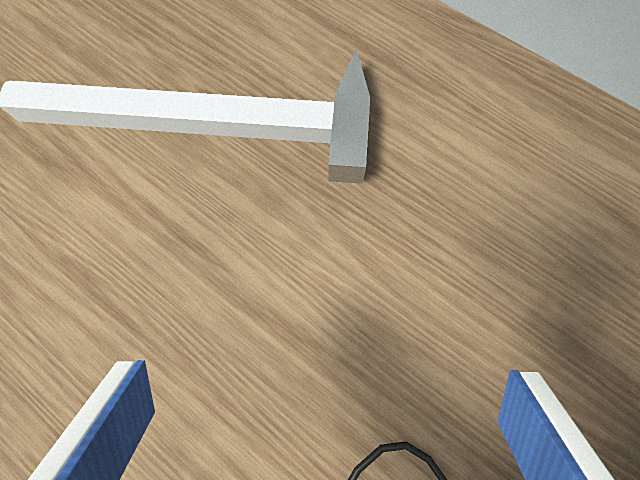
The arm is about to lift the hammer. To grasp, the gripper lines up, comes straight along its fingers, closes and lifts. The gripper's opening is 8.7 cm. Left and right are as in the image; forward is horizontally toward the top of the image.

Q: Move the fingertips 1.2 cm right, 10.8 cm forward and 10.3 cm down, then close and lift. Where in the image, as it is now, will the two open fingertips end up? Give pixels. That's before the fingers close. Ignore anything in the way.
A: (269, 178) and (420, 180)

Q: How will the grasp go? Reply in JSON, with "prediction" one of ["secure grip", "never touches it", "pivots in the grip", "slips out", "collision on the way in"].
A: {"prediction": "secure grip"}
